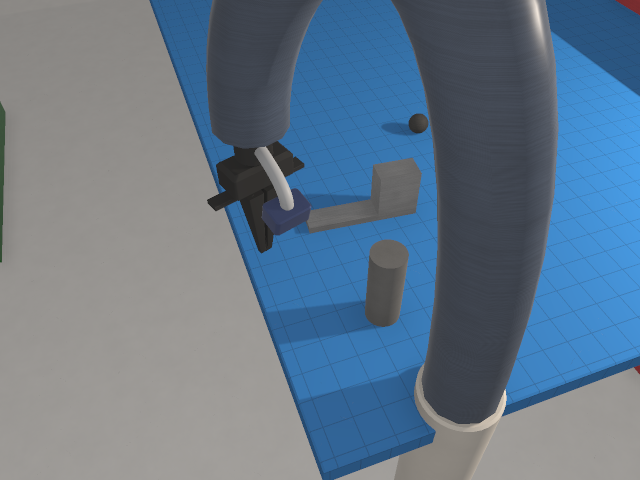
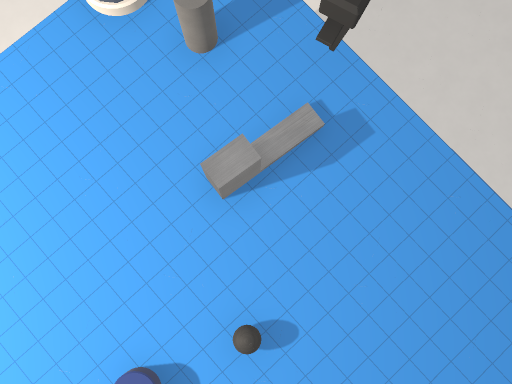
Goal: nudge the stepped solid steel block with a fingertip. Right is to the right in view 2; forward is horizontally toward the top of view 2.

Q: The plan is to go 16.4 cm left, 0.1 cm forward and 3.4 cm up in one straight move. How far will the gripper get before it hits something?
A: About 14.1 cm
